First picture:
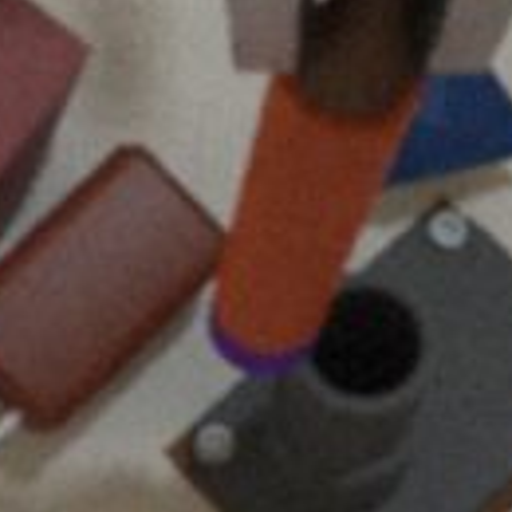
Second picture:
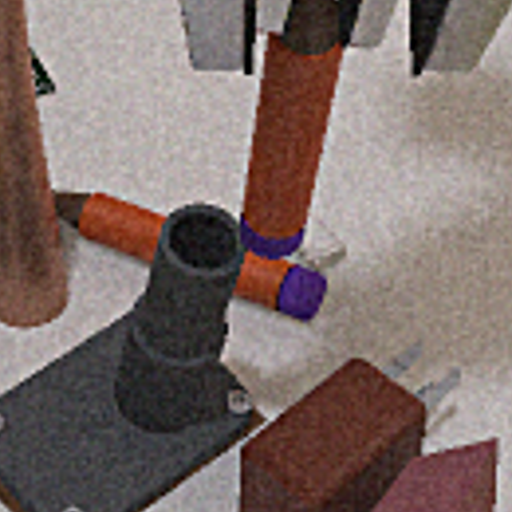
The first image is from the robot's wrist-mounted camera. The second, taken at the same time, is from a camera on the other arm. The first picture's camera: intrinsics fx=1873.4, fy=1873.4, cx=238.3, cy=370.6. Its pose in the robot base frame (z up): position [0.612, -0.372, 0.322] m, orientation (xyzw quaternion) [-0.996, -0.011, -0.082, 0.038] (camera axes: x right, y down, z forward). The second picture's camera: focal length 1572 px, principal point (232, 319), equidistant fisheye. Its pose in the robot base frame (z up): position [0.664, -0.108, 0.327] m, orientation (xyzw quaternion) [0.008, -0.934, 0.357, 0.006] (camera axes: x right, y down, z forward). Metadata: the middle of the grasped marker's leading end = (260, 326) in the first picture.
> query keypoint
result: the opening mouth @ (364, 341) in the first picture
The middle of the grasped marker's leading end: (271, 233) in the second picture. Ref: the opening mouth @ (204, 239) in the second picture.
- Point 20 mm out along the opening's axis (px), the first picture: (375, 297)
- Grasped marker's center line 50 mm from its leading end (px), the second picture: (295, 98)
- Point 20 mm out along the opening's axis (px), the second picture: (219, 186)
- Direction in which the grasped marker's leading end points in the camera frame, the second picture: [-0.07, 0.46, 0.88]
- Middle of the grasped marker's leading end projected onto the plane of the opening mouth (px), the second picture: (265, 248)
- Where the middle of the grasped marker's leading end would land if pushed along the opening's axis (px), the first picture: (260, 338)

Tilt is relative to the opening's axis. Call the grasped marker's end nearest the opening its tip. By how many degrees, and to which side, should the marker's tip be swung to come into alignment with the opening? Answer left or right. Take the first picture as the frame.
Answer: 5 degrees, right

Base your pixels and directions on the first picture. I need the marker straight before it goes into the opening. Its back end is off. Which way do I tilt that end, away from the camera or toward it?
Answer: Toward the camera.

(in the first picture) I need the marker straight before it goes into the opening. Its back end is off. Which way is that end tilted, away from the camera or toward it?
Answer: Away from the camera.
